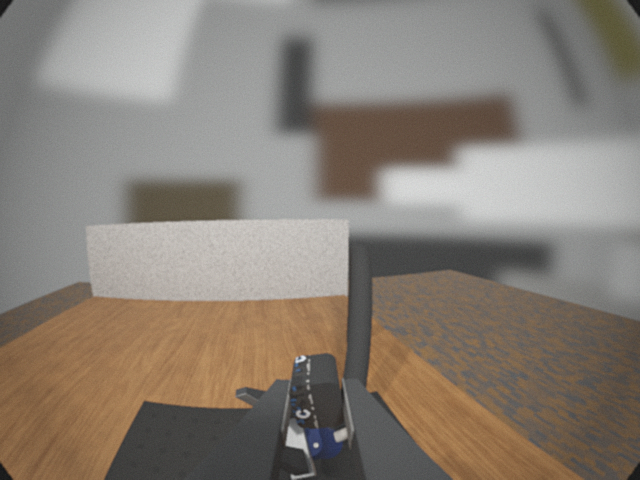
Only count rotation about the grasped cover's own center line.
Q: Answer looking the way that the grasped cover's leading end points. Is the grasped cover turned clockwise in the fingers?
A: no
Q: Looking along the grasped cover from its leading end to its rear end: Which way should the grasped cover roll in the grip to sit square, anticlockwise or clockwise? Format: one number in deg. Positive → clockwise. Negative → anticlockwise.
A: -8
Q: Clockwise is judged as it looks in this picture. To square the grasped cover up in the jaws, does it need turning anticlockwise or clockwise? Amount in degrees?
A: 8° clockwise
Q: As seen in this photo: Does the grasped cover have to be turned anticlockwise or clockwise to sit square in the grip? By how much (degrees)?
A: 8° clockwise
